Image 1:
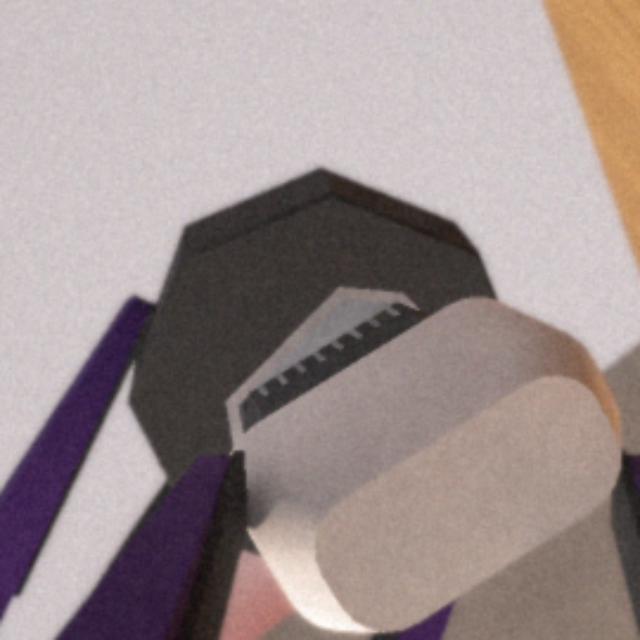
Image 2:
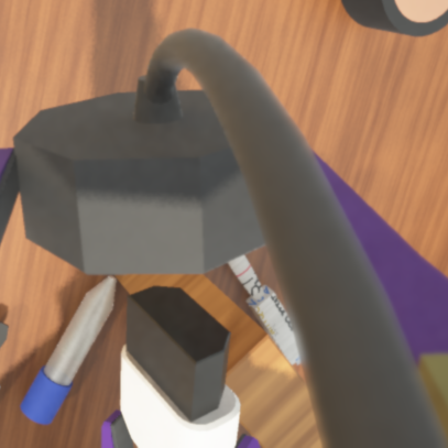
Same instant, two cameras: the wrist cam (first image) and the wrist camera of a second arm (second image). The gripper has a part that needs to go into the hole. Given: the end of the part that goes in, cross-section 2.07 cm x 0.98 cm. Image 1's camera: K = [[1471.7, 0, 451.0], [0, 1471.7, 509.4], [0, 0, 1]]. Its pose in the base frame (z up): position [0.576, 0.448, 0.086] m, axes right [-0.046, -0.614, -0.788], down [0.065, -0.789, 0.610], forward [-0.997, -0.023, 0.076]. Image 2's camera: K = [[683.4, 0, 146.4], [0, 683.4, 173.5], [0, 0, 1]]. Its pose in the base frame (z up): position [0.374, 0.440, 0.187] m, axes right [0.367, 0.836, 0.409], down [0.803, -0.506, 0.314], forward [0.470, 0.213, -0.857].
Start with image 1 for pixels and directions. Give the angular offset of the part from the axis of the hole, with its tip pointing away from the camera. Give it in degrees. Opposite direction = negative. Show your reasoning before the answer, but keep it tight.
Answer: Tip at [350, 395]
30 mm back along its center line: [454, 489]
If it were straight, that would be at [388, 529]
The difference has a component of 19.7 px nearer to the camera
At about 14.03 px/mm, that's 19.7 / 14.03 = 1.4 mm
Its back end leans asin(1.4 / 30) = 3° that way, so its tip points further from the camera
Answer: 3
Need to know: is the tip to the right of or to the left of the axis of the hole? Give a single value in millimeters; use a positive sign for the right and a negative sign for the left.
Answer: 1.8
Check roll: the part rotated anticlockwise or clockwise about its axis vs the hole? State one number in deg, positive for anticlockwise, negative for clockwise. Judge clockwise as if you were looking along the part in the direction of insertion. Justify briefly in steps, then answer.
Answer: Across its tip, its midline runs from [246, 460] to [454, 331]
Matched to the hole, that would run from [268, 485] to [433, 304]
So it's rolled about 17° clockwise
Answer: -17
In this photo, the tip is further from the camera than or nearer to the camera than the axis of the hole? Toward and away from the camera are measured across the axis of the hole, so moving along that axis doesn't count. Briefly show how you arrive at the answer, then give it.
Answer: Image 1: tip at [350, 395], hole at [328, 387]
Image 2: tip at [182, 317], hole at [163, 216]
Let g be the gap along the axis, d the offset away from image 1's camera, and s the offset to the right in image 1
s ≈ 1.8 mm
In image 1 it looks 1.0 mm out along the axis: 0.3 g + 0.95 d - 0.02 s = 1.0
In image 2 it looks 17.6 mm out along the axis: 0.92 g + 0.29 d - 0.26 s = 17.6
Solving: g = 21.4 mm, d = -5.7 mm
Answer: nearer
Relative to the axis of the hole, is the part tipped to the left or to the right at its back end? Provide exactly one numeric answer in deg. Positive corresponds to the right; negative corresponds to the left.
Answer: 9
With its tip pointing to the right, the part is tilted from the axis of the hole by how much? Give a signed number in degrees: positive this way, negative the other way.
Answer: -9
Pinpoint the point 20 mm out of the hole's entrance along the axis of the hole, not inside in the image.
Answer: [344, 454]
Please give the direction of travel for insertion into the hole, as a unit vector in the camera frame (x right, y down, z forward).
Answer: [-0.15, -0.37, 0.92]
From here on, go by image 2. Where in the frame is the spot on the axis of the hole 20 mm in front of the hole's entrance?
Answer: [169, 328]
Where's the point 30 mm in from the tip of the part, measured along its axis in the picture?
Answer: [173, 439]
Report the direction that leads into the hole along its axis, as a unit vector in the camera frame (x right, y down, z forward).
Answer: [-0.06, -0.94, -0.33]
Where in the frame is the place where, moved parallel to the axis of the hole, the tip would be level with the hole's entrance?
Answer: [177, 203]
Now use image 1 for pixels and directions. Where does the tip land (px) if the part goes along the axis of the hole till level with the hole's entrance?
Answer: [333, 331]
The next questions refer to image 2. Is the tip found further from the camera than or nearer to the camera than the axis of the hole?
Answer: further
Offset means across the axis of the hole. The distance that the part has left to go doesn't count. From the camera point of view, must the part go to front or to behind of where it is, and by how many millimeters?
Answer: To front, 5.3 mm
